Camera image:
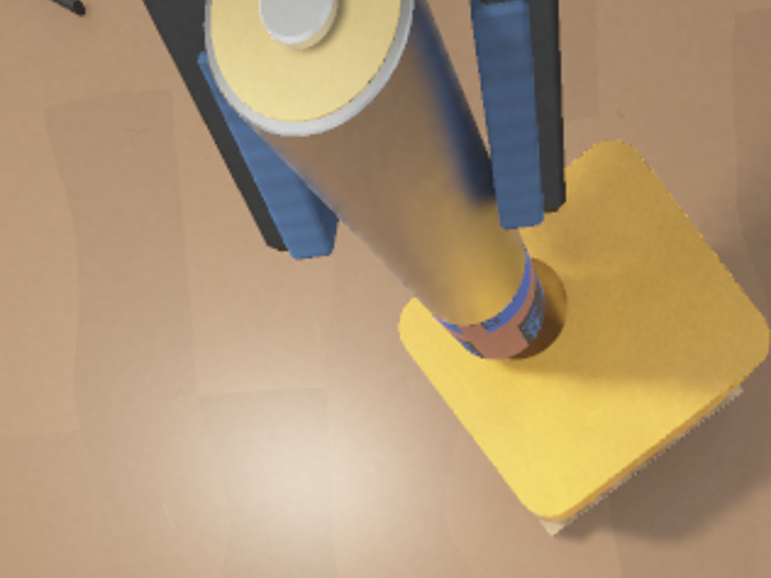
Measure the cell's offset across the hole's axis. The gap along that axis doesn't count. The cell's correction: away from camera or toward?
Away from the camera.
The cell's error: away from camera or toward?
Toward the camera.
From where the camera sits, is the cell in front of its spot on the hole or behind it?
in front
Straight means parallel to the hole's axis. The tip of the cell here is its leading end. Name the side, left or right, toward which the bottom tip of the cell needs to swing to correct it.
left
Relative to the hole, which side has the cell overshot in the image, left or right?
Left
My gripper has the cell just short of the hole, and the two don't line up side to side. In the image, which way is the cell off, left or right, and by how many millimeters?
Left, 4.4 mm
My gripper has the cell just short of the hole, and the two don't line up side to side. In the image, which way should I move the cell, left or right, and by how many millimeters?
Right, 4.4 mm
